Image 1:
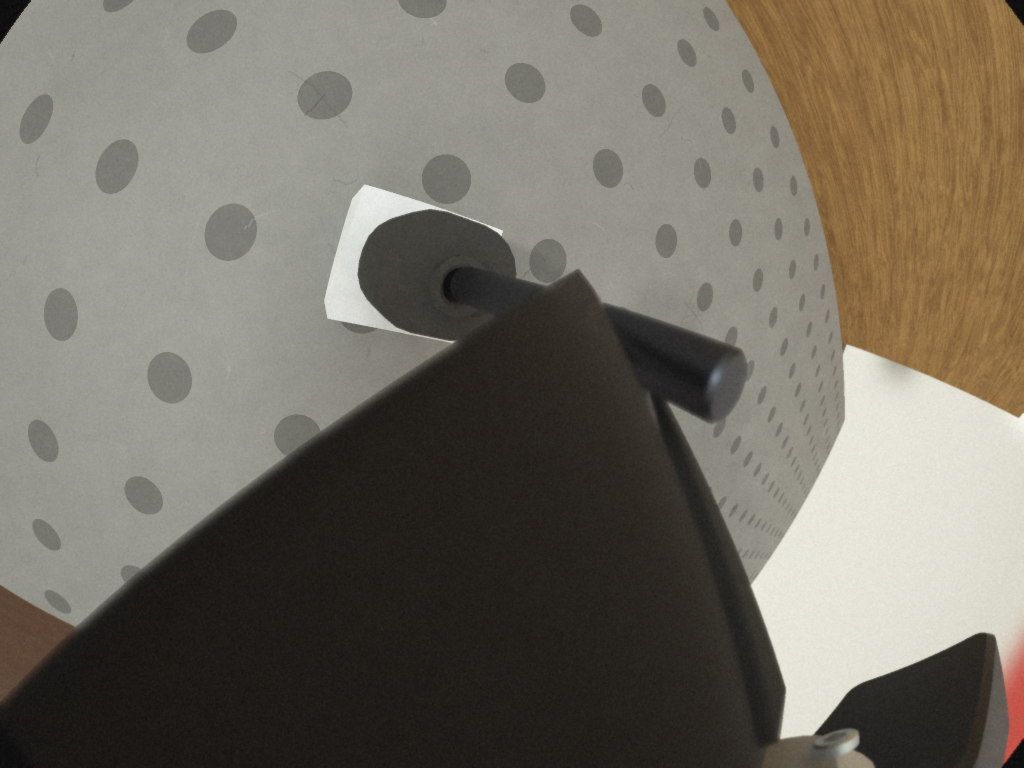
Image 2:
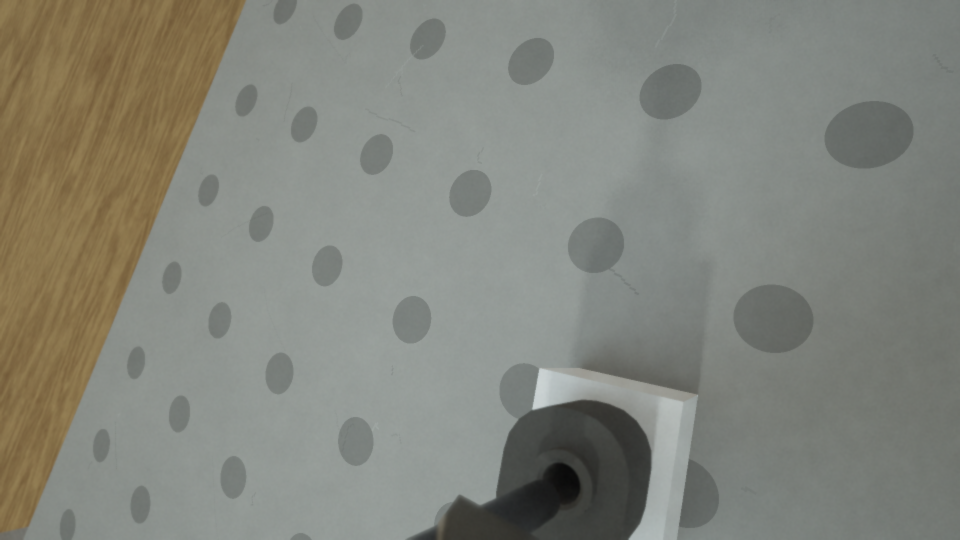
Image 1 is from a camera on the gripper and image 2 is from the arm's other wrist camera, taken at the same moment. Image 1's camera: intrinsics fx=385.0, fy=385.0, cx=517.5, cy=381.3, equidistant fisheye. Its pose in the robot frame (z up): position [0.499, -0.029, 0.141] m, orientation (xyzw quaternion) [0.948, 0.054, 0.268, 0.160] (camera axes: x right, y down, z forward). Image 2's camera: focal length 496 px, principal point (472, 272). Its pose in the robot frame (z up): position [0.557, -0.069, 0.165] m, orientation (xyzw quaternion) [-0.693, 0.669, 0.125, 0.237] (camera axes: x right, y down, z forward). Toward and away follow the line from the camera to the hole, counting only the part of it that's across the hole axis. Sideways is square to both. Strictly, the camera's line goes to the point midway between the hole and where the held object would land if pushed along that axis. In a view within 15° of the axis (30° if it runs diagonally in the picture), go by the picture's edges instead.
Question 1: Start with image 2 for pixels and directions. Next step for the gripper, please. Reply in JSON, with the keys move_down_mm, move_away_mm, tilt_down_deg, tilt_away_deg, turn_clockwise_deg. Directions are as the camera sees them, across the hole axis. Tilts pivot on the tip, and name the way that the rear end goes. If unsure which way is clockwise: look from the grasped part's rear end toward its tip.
{"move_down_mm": -0.7, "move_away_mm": -1.9, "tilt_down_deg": 1, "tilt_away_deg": 2, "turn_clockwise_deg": 0}

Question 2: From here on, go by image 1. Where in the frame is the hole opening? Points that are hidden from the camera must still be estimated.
(461, 286)

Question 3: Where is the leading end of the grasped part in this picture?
(466, 284)

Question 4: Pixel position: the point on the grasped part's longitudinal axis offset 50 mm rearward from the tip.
(680, 366)

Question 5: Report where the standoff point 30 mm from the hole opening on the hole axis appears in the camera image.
(536, 311)

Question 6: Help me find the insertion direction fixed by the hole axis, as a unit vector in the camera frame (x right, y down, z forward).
[-0.49, -0.33, 0.81]

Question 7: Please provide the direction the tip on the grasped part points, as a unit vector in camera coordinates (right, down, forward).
[-0.52, -0.35, 0.78]

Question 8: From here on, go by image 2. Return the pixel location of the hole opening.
(559, 484)

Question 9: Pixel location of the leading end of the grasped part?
(542, 499)

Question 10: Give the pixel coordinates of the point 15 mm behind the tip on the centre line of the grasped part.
(511, 517)

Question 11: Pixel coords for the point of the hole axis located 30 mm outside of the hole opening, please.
(492, 524)

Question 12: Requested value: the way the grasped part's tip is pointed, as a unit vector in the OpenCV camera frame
[0.47, 0.20, 0.86]

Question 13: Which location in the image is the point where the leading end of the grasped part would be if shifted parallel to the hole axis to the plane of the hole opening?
(554, 492)

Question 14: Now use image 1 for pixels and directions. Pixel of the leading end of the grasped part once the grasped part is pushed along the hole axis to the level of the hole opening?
(455, 281)
